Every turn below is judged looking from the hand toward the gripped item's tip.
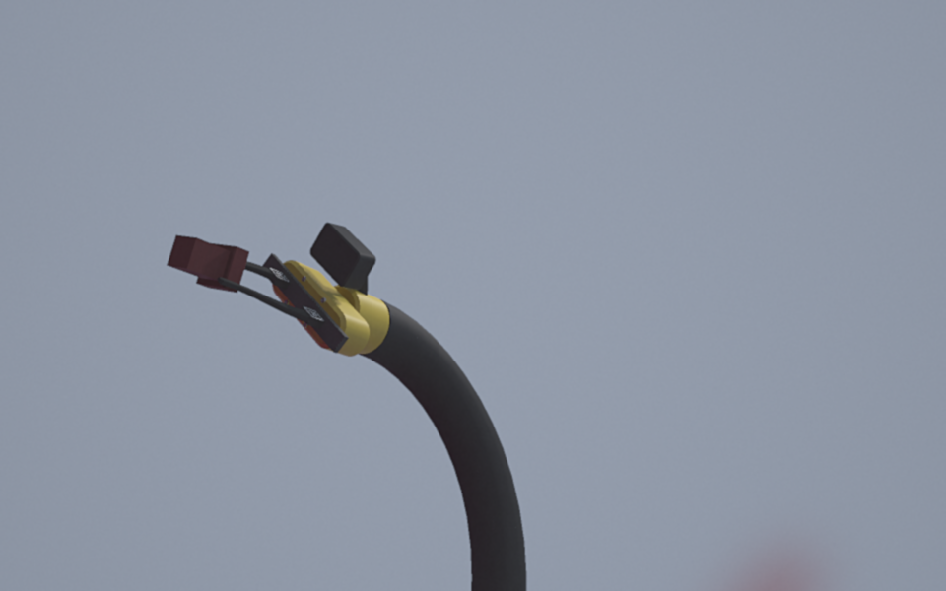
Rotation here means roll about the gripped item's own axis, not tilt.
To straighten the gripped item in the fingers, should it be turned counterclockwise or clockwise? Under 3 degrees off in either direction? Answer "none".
counterclockwise
